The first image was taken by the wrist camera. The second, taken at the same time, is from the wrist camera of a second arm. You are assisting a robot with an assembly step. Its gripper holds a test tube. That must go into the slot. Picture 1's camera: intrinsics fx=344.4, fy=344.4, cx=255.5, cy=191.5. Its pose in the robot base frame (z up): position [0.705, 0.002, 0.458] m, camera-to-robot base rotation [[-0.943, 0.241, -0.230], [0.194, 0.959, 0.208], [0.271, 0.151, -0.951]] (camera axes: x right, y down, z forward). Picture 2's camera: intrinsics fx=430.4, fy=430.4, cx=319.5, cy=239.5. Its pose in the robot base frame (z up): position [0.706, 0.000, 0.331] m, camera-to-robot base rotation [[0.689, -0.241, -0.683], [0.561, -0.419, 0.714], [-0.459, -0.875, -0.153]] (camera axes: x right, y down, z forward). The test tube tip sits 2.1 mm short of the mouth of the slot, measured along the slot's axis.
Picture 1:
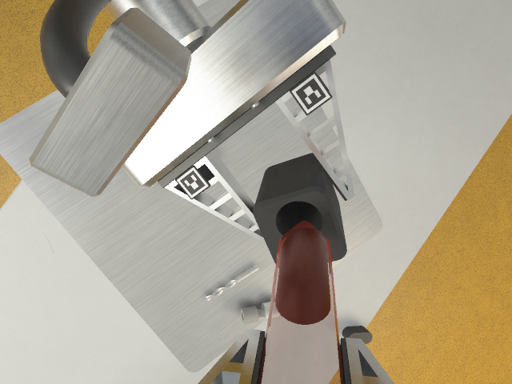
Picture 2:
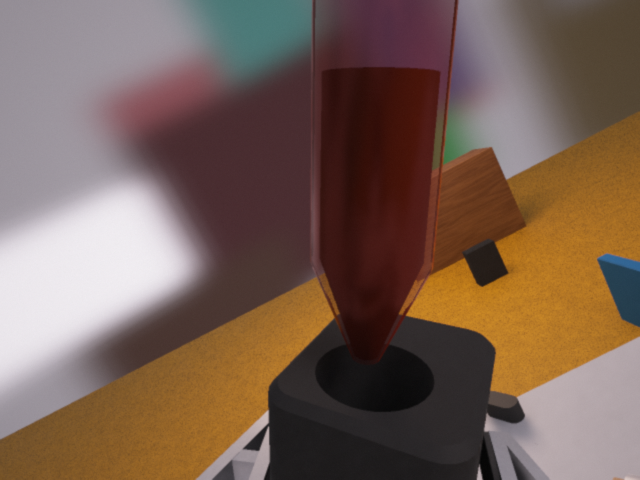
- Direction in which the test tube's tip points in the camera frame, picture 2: [-0.01, 0.96, 0.29]
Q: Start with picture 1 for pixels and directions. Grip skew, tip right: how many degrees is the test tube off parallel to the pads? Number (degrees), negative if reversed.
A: 0
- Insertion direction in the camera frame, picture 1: [0.14, -0.43, 0.89]
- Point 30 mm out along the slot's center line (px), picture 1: (297, 253)
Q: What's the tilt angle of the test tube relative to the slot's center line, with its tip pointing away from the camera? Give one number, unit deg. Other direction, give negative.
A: 0
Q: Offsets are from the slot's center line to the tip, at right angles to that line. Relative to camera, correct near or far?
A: Near
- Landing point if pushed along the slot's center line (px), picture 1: (304, 223)
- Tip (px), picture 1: (304, 225)
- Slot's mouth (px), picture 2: (373, 372)
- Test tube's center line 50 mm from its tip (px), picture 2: (377, 127)
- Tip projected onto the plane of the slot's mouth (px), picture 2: (365, 364)
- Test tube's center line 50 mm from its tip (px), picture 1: (303, 287)
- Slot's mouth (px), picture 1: (299, 221)
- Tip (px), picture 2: (365, 356)
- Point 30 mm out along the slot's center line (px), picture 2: (381, 242)
